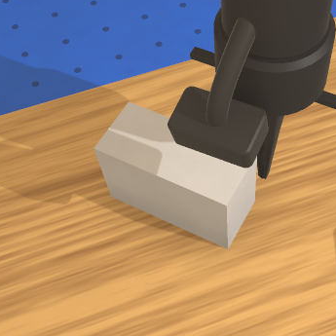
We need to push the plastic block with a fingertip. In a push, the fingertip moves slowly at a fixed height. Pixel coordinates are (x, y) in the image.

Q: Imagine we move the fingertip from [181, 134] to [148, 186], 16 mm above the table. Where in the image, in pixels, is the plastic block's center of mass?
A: [179, 176]

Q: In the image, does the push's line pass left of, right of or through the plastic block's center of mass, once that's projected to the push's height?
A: Left of it

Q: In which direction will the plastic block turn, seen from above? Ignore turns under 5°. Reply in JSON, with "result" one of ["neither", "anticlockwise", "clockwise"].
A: {"result": "anticlockwise"}
